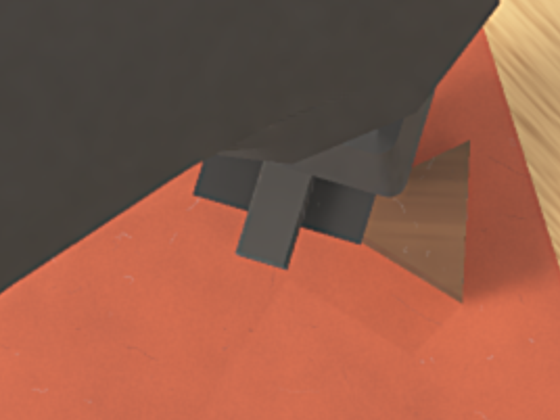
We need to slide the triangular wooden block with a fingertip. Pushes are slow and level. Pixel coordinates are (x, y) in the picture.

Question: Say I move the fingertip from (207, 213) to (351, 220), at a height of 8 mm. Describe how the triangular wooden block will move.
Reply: It slides along with almost no turn.
